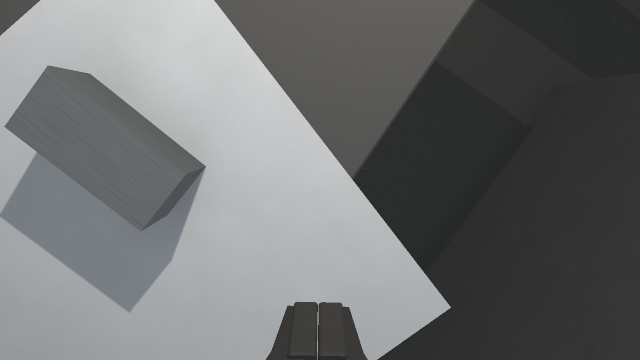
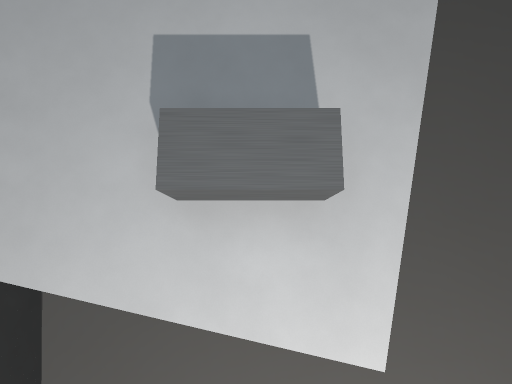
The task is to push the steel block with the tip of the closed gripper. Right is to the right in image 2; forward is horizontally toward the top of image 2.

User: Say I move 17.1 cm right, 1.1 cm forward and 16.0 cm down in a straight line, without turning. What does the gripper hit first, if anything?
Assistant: Nothing
